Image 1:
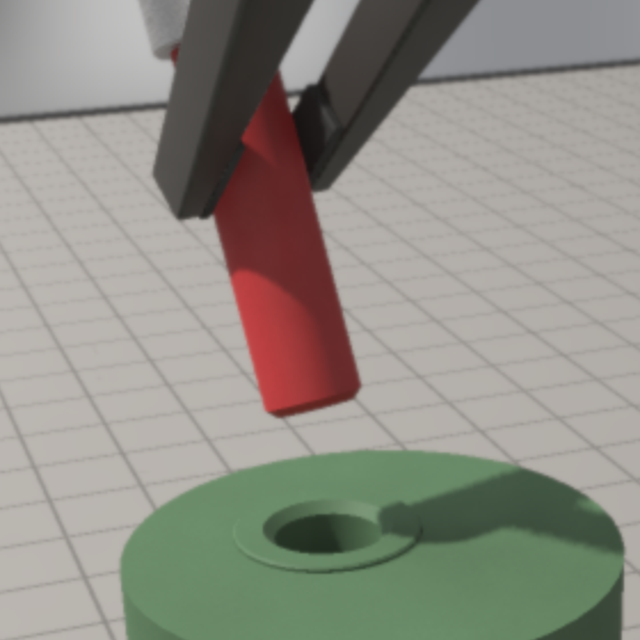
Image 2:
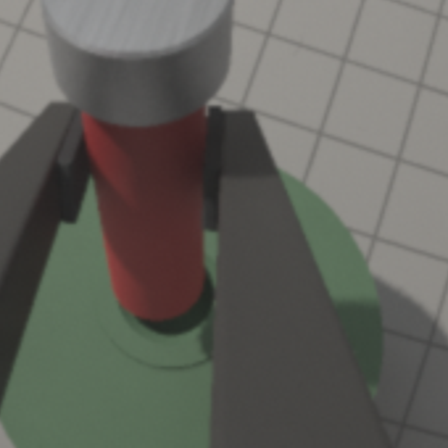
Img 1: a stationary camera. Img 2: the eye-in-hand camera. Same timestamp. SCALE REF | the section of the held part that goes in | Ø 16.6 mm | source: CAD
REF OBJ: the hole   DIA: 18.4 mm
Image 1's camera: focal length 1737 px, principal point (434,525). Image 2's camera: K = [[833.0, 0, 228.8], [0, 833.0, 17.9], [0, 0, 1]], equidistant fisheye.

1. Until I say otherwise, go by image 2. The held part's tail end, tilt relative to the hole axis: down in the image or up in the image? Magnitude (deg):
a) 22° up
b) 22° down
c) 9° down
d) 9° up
a
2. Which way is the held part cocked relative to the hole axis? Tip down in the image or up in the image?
Down
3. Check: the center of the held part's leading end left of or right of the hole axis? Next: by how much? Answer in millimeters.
1.1 mm left
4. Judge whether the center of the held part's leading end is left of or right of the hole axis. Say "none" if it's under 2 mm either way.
none
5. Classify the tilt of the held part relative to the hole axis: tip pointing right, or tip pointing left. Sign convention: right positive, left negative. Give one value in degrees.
-1
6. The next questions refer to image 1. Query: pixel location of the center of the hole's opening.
(327,525)
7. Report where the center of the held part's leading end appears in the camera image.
(316,408)
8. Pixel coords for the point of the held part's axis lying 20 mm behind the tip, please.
(285,290)
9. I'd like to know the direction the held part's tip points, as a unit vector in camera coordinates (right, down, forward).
[0.25, 0.96, 0.12]
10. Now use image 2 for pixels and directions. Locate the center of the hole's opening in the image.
(170,291)
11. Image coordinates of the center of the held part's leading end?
(157,282)
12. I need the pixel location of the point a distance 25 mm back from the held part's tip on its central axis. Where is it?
(151,211)
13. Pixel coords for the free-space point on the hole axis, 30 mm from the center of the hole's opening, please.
(161,279)
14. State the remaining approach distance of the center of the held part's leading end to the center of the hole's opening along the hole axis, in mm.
21.7 mm
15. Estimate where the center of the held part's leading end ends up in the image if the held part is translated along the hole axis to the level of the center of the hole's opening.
(164,291)
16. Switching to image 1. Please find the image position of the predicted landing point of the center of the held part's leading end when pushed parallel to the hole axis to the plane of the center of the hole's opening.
(322,527)
